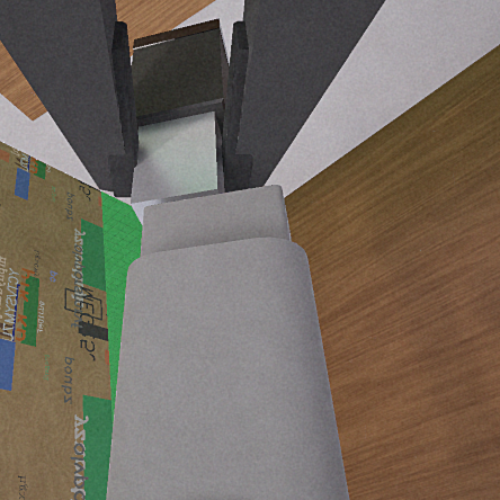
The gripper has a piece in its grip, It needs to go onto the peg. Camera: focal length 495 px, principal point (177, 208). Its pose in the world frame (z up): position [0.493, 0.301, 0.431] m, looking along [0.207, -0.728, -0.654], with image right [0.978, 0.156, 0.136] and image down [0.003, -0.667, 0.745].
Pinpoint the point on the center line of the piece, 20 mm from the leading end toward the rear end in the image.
(222, 307)
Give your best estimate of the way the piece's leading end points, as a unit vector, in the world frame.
[0.14, 0.07, -0.99]
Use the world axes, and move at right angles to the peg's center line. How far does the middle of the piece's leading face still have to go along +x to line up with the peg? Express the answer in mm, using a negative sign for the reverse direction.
-8.0
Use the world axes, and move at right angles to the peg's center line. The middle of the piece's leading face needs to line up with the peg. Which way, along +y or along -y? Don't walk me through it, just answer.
-y
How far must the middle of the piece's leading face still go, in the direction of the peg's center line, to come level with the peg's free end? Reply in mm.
3.8 mm
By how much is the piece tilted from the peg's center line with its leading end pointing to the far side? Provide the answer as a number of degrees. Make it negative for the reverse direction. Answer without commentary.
-1
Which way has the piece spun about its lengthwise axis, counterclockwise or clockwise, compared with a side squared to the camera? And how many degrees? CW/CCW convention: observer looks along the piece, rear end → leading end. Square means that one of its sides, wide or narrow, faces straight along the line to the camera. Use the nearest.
11° counterclockwise
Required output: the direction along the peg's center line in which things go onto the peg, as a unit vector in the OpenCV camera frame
[0.02, -0.77, 0.64]
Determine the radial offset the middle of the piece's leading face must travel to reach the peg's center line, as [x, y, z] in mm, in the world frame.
[-8.0, -2.4, -1.3]
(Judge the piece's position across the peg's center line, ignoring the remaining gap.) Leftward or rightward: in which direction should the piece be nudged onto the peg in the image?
Leftward
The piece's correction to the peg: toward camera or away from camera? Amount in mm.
Away from camera, 0.8 mm.
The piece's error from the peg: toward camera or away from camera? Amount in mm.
Toward camera, 0.8 mm.
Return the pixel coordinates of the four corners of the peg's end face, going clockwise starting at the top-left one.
(130, 203), (217, 188), (225, 213), (142, 226)
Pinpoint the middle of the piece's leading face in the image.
(218, 219)
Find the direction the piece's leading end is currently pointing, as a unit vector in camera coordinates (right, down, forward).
[0.02, -0.78, 0.62]
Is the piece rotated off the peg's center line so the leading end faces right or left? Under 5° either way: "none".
none
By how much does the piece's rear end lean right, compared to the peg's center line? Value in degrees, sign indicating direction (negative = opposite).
0
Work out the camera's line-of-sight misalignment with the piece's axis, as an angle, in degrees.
53
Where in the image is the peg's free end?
(178, 208)
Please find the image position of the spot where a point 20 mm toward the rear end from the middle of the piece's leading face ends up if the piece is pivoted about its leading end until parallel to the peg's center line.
(222, 306)
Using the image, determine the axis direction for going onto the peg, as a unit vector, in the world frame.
[0.15, 0.05, -0.99]
